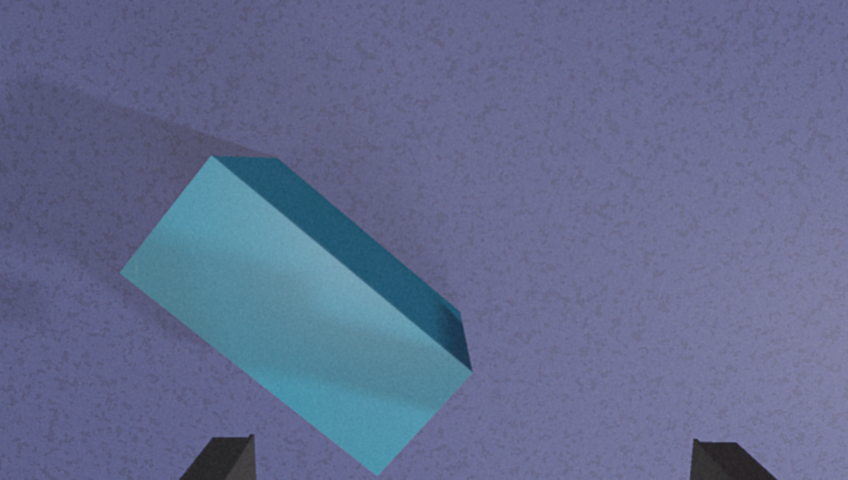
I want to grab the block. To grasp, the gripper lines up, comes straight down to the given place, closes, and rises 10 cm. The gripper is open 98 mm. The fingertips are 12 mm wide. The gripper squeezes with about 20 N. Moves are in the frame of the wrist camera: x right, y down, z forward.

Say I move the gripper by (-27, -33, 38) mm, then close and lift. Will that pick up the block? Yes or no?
Yes

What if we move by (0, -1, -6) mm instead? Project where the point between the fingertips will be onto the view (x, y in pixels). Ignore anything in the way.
(474, 471)

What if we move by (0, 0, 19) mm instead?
(465, 429)
